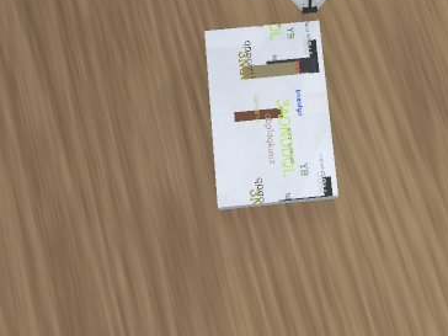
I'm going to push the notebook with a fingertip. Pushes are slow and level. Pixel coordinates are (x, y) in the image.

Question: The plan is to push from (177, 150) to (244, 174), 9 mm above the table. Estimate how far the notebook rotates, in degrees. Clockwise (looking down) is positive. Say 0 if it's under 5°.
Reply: -18
